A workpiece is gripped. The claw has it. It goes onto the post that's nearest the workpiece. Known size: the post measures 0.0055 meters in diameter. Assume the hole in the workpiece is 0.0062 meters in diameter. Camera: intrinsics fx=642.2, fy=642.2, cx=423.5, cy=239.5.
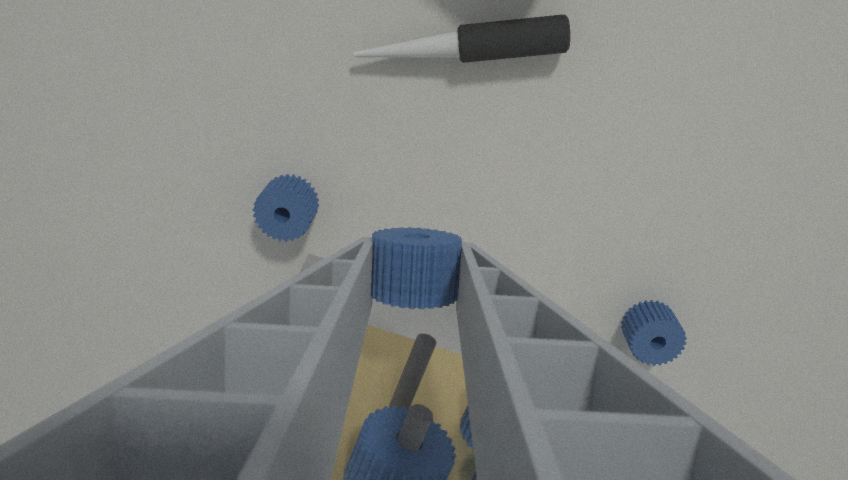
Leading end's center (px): (413, 295)
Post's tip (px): (426, 339)
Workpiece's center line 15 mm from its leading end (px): (417, 237)
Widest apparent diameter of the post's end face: 21 px
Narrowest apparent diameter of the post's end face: 11 px
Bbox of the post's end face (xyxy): [416, 333, 436, 346]
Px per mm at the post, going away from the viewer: 2.1
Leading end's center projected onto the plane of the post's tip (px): (400, 330)
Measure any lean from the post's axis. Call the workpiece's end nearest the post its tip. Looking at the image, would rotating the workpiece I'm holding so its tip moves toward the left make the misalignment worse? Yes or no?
No
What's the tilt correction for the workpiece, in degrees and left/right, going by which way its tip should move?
18° left
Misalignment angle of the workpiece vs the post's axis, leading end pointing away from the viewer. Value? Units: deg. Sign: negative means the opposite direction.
-10
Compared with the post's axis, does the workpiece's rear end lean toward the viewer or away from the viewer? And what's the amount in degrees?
Away, 10 degrees
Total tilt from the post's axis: 20 degrees
